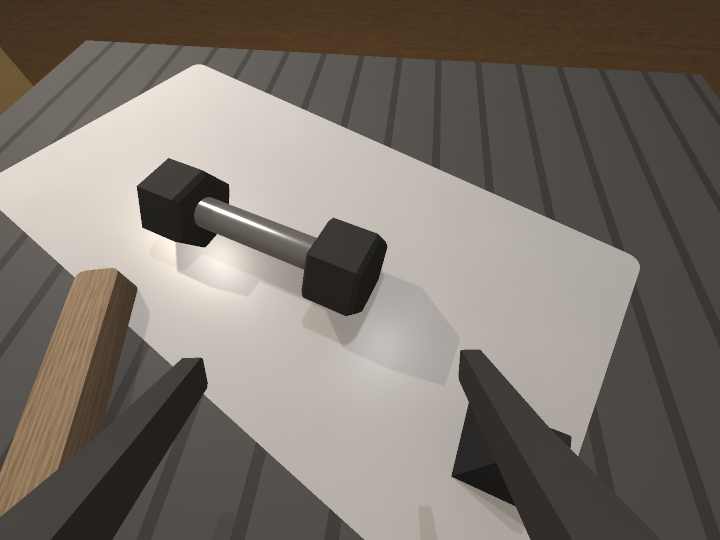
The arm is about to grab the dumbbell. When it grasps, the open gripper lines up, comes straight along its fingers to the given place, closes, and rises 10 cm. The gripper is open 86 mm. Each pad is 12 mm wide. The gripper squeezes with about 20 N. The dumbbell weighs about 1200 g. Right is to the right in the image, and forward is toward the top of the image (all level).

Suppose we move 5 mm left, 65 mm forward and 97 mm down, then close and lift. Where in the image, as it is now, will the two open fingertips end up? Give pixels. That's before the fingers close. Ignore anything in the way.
(277, 314) and (403, 310)

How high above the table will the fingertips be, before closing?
9 mm

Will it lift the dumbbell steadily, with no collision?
No.
